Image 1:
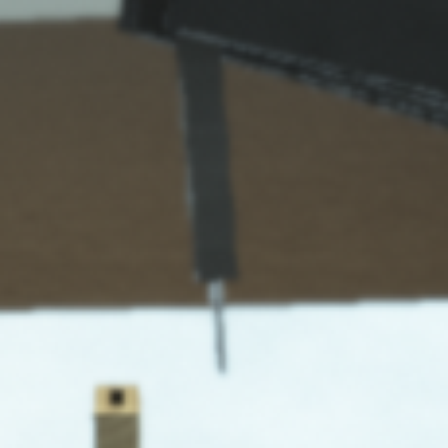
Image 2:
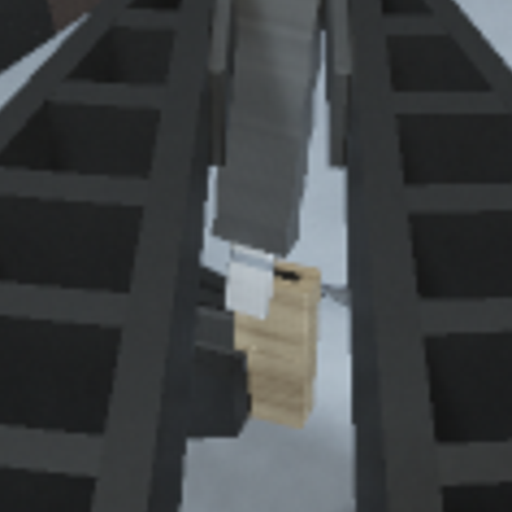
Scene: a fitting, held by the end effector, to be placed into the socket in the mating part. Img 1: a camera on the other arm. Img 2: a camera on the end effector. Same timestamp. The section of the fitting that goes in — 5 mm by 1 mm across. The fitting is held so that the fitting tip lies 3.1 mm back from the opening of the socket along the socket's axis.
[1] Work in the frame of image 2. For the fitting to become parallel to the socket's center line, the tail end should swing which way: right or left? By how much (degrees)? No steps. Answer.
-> 5° left
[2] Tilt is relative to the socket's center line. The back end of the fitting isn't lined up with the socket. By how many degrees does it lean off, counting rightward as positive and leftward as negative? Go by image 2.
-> +5°
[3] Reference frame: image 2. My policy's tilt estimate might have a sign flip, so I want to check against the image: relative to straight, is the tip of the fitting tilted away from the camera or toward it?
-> The tip is tilted toward the camera.
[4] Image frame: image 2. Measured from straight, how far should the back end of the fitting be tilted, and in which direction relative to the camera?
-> 4°, toward the camera
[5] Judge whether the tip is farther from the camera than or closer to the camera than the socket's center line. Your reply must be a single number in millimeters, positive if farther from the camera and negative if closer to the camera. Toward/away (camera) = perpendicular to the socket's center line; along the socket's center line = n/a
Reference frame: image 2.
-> -10.6
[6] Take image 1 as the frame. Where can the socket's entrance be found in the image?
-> [117, 397]
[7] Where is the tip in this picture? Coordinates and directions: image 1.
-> [222, 369]
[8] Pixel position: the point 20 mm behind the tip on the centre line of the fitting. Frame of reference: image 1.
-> [208, 180]
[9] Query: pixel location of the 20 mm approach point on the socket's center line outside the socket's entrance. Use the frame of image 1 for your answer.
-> [116, 210]
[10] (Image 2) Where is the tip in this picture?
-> [245, 311]
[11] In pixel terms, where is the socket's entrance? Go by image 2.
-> [278, 273]
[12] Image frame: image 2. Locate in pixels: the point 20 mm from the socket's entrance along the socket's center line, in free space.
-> [282, 136]
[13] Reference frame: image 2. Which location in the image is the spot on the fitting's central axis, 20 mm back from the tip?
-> [263, 160]
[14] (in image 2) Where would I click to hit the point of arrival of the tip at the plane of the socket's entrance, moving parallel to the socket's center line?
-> [245, 331]
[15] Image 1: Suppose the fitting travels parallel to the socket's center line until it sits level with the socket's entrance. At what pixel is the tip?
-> [221, 396]
